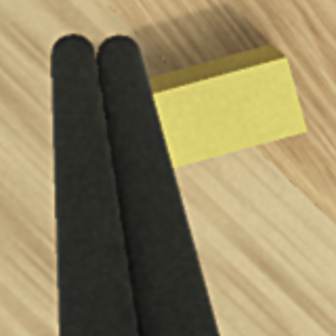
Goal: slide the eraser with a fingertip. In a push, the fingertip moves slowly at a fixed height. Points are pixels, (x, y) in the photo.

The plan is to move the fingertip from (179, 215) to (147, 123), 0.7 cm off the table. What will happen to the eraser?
It slides, and turns clockwise by about 30° (seen from above).
